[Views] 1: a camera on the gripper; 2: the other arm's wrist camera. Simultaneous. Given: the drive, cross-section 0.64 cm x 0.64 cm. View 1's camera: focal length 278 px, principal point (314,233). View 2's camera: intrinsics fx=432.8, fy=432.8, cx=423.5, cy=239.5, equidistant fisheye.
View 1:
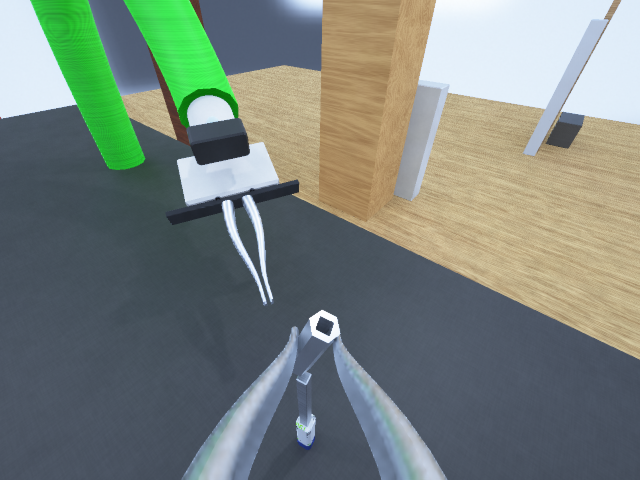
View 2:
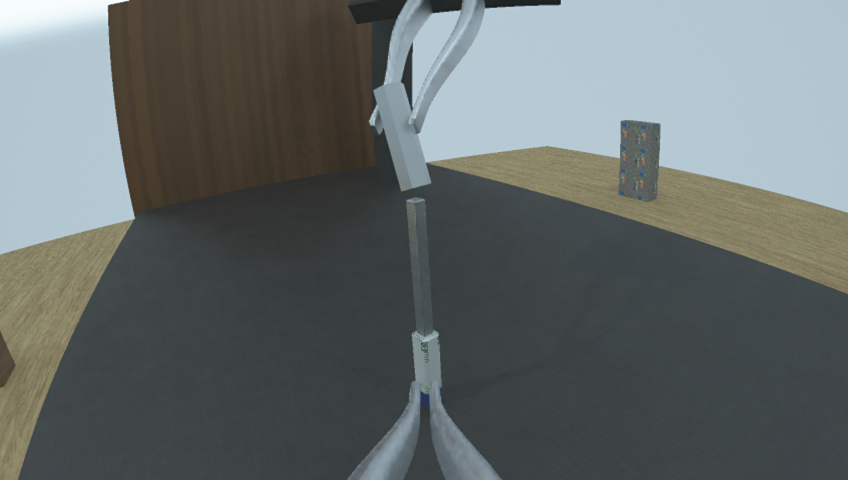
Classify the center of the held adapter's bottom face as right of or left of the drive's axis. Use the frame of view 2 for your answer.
right
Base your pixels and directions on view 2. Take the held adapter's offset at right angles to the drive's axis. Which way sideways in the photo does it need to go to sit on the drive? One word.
left
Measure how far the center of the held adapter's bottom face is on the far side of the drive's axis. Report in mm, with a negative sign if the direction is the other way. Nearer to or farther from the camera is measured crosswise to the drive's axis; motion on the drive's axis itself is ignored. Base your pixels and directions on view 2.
-5.4
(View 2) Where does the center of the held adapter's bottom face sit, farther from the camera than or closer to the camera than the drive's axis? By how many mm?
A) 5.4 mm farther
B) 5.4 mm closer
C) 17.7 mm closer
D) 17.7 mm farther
B
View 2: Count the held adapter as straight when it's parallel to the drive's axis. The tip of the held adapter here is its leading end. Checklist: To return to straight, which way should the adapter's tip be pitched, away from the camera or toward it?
The tip should be pitched 13° away from the camera.
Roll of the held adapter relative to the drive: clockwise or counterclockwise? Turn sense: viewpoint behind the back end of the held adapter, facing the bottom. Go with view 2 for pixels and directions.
counterclockwise
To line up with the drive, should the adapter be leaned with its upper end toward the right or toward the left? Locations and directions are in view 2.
Its upper end should be leaned toward the right.
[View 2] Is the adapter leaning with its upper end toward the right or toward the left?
Its upper end is leaning toward the left.
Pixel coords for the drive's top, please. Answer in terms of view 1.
(303,376)
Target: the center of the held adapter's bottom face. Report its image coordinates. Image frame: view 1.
(298,362)
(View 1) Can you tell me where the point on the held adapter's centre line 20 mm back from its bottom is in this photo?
(308,348)
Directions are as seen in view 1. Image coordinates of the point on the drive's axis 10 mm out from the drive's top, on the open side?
(303,368)
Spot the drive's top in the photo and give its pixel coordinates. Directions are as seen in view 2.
(415,199)
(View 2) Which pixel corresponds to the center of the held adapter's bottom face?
(416,187)
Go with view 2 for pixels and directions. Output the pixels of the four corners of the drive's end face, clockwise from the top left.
(407,199), (416,197), (423,198), (414,201)
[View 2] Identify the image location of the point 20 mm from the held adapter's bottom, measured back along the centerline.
(404,144)
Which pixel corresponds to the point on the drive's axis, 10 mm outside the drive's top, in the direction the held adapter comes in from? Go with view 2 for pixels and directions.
(413,177)
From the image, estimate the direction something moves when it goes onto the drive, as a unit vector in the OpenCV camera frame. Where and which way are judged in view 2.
[0.06, 0.94, 0.34]
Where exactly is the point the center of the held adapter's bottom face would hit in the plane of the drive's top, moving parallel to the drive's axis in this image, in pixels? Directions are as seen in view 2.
(417,202)
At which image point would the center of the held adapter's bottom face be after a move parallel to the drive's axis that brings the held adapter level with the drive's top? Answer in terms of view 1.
(298,367)
